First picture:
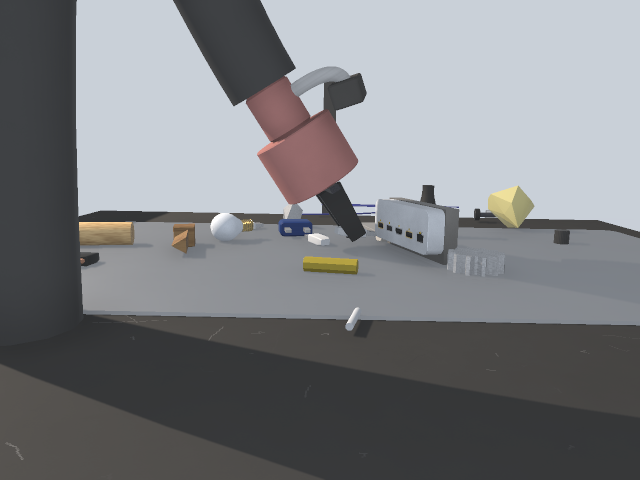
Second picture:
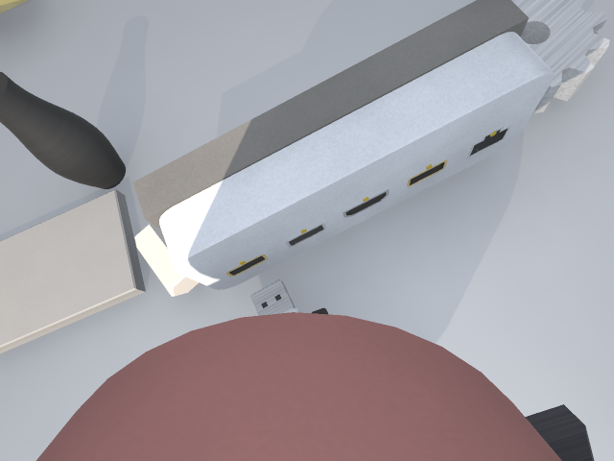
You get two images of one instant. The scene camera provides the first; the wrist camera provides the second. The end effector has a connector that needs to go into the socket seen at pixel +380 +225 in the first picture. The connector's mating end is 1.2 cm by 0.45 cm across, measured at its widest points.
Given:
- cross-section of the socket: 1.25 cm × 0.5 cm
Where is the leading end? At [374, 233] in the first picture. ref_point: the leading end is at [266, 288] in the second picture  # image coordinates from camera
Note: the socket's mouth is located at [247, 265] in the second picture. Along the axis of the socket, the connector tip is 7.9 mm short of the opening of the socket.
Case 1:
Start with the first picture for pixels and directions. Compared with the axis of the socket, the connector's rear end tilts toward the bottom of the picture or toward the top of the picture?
up
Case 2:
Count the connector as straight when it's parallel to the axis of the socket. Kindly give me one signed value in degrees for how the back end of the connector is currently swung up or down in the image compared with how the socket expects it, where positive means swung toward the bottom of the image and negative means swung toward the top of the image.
-6°
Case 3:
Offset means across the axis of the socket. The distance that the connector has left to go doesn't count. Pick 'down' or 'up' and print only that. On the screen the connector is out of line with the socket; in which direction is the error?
down
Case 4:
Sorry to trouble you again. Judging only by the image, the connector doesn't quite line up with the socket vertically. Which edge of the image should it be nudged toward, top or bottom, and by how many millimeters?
Top, 8.6 mm
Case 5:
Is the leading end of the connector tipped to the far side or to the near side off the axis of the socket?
far side
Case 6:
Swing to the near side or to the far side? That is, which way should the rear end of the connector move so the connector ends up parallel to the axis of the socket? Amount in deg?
far side, 3°
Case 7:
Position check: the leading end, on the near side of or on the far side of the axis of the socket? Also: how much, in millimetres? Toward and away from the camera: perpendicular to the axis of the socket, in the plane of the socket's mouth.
near side, 0.1 mm
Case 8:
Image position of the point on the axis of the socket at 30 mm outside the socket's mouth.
[354, 225]
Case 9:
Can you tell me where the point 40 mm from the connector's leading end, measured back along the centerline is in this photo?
[339, 230]
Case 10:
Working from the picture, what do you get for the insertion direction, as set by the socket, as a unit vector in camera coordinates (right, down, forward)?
[0.95, -0.03, 0.30]
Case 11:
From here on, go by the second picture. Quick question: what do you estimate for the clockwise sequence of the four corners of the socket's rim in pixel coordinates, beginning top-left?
[228, 272], [261, 255], [265, 259], [233, 275]
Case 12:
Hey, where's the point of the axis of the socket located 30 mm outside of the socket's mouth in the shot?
[282, 349]
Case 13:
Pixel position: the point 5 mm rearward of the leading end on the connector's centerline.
[272, 301]
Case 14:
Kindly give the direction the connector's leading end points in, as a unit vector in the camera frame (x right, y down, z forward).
[-0.42, -0.78, 0.46]
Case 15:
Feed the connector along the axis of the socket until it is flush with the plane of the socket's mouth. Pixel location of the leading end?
[258, 269]
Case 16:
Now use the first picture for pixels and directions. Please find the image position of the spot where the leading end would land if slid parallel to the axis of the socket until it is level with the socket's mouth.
[380, 233]
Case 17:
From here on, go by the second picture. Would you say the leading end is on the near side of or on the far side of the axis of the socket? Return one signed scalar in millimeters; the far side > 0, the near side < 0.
8.1
